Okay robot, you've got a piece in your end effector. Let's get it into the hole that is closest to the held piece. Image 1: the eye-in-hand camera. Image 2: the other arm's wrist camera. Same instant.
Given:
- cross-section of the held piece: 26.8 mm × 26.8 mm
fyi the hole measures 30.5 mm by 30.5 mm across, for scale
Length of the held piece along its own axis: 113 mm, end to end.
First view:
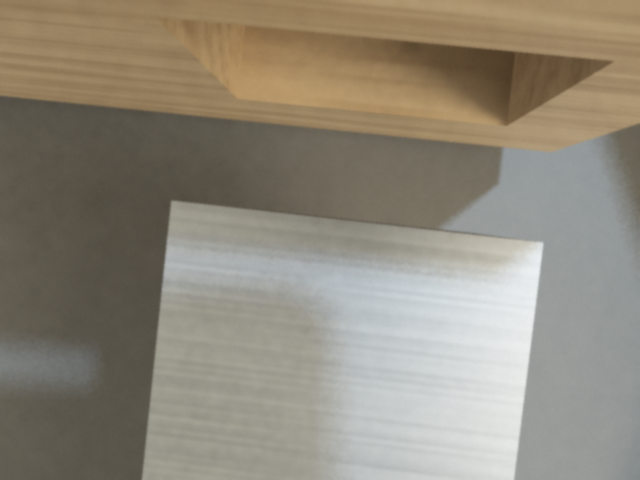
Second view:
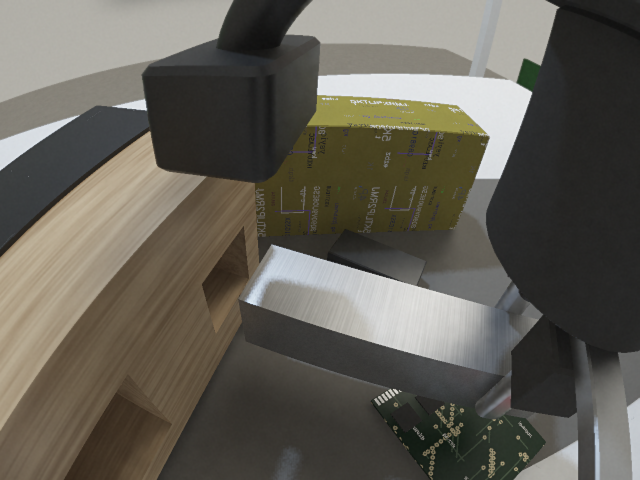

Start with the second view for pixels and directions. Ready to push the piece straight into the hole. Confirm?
Yes. It's lined up and straight, so slide it straight in.
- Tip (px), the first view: (354, 220)
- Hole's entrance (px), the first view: (374, 85)
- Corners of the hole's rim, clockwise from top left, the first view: (155, 17), (615, 61), (506, 126), (237, 98)
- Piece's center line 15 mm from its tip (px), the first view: (336, 380)
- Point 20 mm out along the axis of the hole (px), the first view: (350, 305)
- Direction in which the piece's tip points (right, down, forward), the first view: [0.11, -0.99, -0.03]
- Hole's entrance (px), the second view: (228, 281)
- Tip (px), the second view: (258, 294)
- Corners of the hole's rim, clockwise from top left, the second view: (243, 225), (249, 278), (215, 334), (201, 284)
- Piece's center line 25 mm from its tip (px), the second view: (322, 315)
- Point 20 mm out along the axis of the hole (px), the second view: (277, 297)
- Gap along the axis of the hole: 12.3 mm
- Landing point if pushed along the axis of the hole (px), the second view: (228, 284)
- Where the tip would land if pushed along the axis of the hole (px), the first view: (369, 87)
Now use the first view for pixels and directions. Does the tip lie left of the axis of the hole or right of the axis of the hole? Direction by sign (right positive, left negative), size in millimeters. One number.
-0.4
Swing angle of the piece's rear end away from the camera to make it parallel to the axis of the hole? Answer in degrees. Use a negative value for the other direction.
0.0
